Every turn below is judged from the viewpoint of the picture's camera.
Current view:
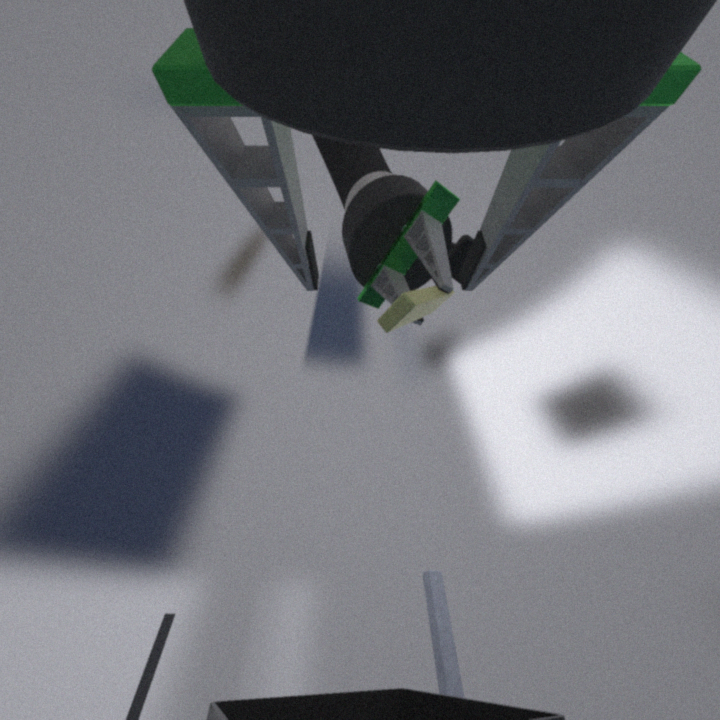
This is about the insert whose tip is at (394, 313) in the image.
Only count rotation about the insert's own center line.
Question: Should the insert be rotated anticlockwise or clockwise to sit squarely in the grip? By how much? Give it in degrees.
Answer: 6° anticlockwise
